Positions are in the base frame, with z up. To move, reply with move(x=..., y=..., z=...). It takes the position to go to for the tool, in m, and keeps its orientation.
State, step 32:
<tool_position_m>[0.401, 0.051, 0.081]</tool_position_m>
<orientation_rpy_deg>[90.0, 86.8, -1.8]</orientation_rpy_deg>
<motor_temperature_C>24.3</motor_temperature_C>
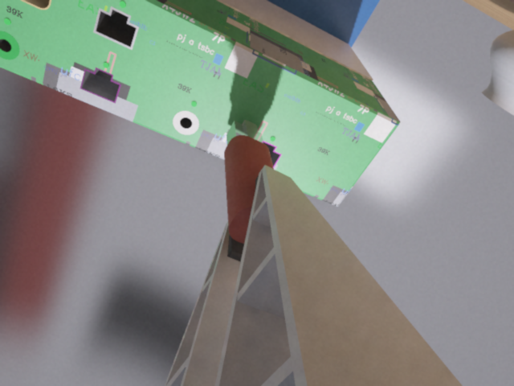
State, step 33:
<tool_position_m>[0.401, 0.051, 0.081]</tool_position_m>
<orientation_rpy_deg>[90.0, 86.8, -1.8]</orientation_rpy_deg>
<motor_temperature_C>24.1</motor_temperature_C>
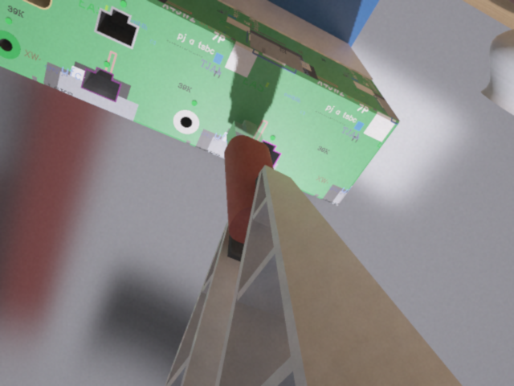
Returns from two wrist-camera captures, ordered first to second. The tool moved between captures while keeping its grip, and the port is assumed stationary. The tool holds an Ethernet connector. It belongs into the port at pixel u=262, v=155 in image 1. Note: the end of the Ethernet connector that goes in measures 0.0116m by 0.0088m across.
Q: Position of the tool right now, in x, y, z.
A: [0.401, 0.051, 0.081]
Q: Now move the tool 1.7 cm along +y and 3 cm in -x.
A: move(x=0.371, y=0.068, z=0.081)
